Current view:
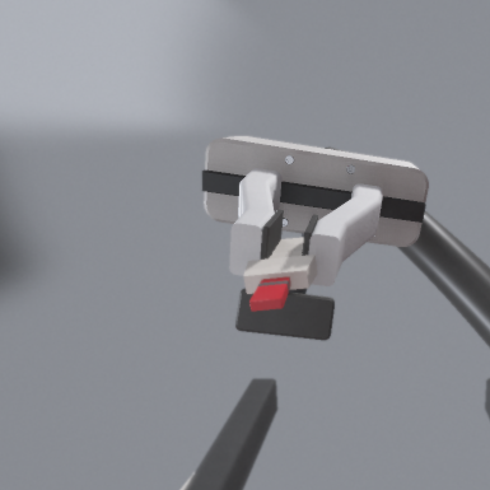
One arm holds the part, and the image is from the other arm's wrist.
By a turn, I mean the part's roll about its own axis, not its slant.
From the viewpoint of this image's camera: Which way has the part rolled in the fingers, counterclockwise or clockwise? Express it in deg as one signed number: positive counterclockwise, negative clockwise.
13.4
